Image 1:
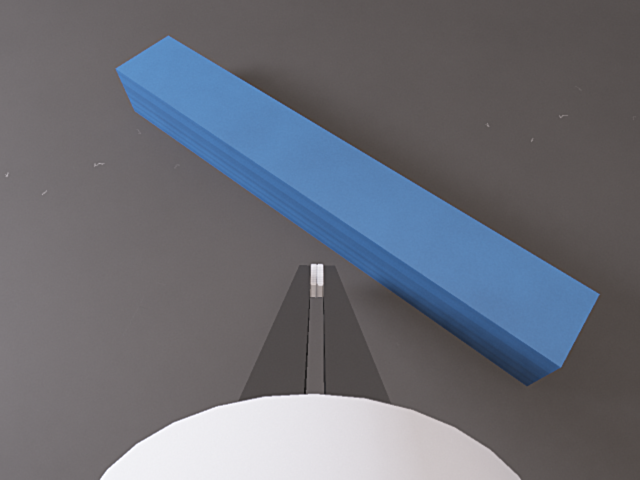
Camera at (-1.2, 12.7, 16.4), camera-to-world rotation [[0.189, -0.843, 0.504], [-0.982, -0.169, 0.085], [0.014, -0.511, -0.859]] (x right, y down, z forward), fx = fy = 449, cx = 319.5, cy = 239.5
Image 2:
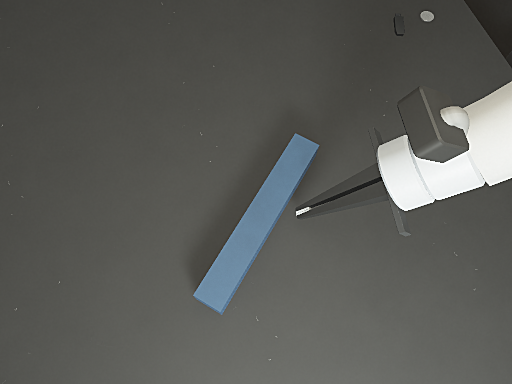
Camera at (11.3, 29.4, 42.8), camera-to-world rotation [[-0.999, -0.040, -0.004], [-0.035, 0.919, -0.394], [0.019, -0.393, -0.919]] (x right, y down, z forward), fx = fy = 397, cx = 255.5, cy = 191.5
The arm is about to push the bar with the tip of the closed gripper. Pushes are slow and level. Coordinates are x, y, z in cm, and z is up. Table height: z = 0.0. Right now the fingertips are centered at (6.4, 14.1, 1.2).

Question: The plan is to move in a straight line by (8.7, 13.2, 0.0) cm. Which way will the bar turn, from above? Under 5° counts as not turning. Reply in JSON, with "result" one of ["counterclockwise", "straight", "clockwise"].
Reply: {"result": "straight"}

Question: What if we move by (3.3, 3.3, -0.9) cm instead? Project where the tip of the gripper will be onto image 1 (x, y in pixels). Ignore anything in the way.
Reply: (258, 201)

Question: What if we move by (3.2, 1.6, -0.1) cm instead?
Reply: (295, 197)
